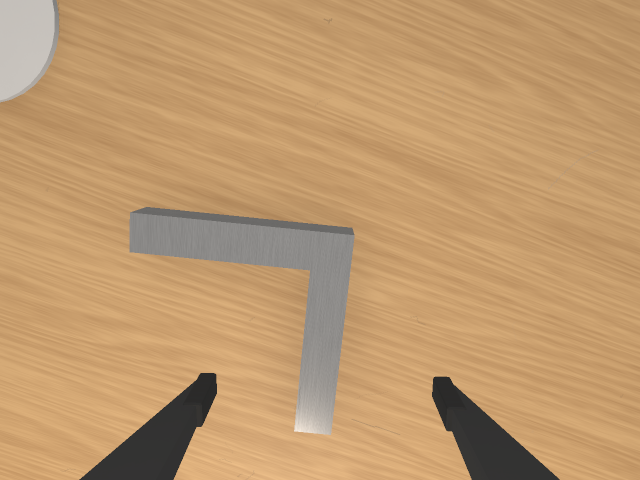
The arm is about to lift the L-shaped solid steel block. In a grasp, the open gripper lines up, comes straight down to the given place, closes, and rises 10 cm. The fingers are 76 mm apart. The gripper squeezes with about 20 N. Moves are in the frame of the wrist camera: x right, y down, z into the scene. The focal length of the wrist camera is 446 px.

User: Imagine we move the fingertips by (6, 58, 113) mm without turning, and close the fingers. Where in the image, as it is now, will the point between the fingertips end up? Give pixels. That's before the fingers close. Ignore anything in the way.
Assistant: (331, 419)

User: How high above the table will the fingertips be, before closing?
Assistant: 10 mm

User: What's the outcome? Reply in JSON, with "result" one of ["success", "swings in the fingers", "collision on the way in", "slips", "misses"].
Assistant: {"result": "swings in the fingers"}
